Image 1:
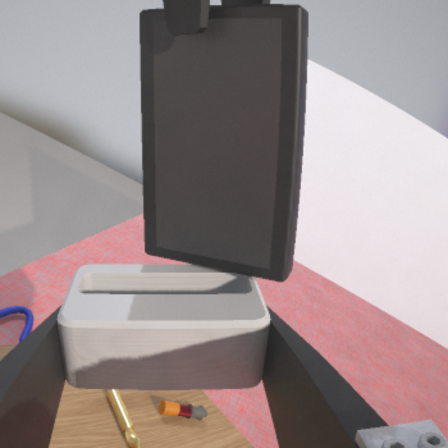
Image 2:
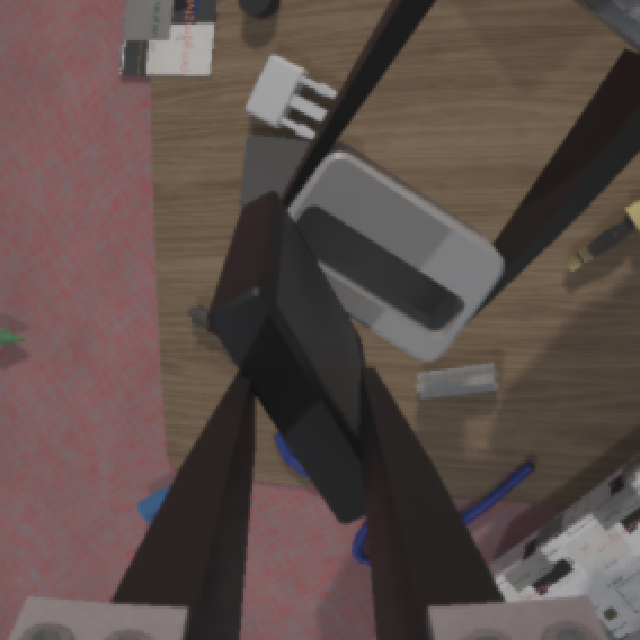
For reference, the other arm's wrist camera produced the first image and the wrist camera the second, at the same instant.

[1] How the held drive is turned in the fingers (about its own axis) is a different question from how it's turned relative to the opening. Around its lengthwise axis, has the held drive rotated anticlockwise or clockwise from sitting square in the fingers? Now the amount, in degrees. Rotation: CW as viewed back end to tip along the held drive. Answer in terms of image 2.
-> anticlockwise, 29°
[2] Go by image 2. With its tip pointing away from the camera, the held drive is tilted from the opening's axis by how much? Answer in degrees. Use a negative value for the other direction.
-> -1
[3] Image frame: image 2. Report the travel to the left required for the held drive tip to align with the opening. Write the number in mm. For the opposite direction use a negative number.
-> -24.1
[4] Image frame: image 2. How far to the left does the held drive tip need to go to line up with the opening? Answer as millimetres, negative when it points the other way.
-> -24.1
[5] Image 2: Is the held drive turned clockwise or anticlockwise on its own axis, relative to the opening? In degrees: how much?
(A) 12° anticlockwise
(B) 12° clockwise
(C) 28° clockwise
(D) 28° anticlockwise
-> C
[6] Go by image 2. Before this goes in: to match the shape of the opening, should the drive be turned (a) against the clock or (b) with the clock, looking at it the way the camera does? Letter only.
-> a
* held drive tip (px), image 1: (216, 262)
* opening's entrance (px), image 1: (164, 283)
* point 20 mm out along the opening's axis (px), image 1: (164, 232)
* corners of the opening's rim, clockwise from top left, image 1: (83, 272), (246, 272), (254, 293), (75, 293)
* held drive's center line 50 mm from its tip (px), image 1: (220, 136)
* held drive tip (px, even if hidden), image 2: (302, 276)
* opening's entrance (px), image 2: (377, 274)
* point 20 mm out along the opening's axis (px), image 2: (383, 293)
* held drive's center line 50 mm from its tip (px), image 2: (303, 334)
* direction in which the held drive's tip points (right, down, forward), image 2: [0.00, -0.27, 0.96]
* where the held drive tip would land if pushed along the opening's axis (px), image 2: (302, 274)
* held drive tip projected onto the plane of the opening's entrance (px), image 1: (216, 267)
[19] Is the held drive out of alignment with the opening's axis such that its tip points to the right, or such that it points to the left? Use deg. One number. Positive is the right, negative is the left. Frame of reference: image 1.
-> +1
